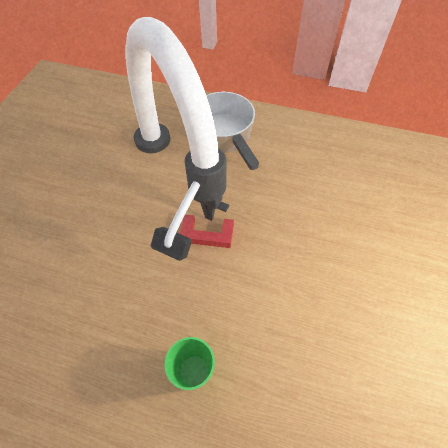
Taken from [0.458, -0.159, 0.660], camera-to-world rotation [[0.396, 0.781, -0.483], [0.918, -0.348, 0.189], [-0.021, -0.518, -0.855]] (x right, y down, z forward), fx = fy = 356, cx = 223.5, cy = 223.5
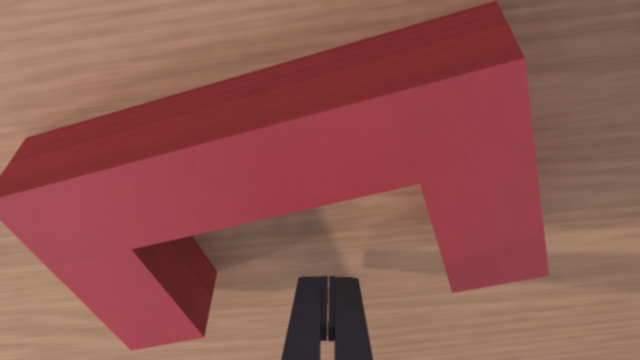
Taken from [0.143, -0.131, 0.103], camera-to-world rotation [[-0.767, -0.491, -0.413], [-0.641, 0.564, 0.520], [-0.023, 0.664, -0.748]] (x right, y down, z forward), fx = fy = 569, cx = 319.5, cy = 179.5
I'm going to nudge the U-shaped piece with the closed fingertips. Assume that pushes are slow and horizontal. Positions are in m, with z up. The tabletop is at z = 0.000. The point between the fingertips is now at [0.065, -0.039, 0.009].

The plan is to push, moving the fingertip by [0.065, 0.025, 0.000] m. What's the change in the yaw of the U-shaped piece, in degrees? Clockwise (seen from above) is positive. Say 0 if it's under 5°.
27

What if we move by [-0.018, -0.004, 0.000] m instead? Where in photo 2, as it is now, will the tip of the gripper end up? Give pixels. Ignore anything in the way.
[387, 303]

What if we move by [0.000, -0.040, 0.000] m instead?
[442, 200]
